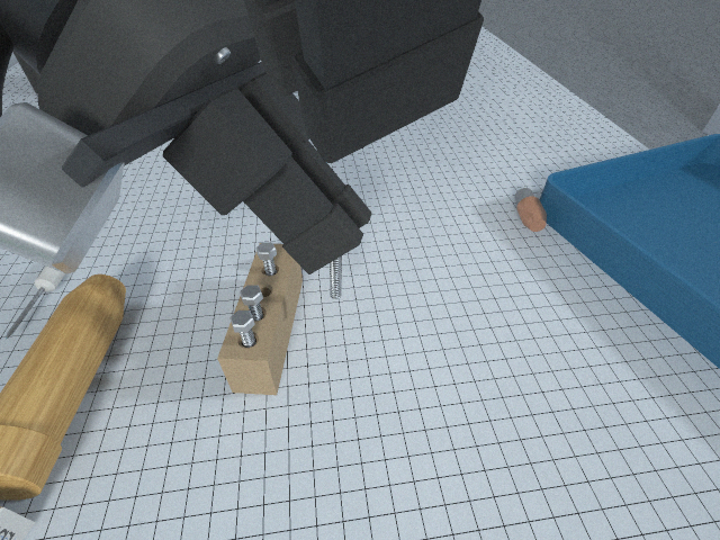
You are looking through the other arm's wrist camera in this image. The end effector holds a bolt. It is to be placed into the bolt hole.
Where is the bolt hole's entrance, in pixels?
[263, 290]

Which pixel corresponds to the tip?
[335, 296]

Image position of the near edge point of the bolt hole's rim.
[264, 295]

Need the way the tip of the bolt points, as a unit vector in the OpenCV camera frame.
[-0.04, 0.80, 0.60]

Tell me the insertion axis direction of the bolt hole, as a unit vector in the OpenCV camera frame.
[0.00, 0.71, 0.70]

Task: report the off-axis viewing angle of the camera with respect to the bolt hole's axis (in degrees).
44

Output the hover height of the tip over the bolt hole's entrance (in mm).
2

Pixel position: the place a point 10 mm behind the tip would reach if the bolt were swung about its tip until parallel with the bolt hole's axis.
[334, 279]

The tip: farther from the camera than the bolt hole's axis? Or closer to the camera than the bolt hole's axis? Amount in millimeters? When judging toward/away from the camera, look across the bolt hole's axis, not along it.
12 mm closer
